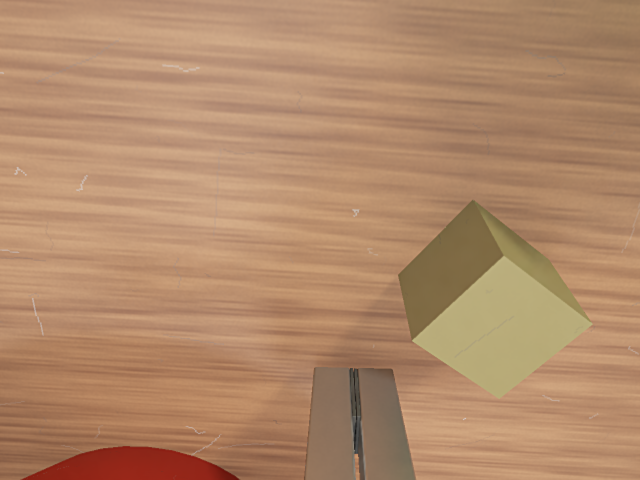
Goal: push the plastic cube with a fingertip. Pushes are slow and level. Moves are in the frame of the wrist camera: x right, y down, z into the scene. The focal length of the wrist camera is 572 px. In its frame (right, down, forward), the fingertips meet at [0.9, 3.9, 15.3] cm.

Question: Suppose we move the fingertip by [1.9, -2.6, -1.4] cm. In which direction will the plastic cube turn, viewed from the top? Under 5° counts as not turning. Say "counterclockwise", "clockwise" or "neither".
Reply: clockwise
